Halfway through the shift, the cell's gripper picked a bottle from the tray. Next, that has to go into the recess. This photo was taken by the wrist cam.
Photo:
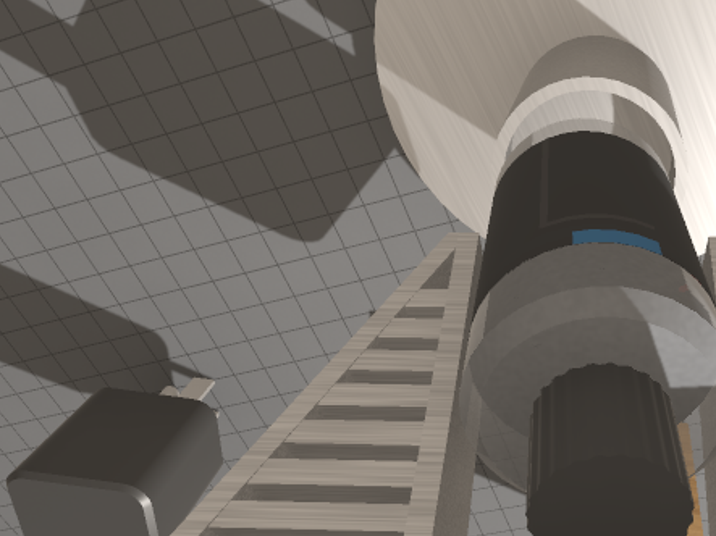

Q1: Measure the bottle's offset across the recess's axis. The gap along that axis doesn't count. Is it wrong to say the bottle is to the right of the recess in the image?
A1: Yes
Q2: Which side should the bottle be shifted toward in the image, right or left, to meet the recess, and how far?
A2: Right, 0.8 mm
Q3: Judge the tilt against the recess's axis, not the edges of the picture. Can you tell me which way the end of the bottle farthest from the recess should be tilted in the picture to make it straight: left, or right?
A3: Left
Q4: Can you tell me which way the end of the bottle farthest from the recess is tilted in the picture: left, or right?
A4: Right
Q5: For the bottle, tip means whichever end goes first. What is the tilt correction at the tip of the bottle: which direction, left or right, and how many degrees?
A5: Right, 5°
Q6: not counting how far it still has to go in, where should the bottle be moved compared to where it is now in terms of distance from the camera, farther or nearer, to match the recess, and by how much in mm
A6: farther, 4.1 mm
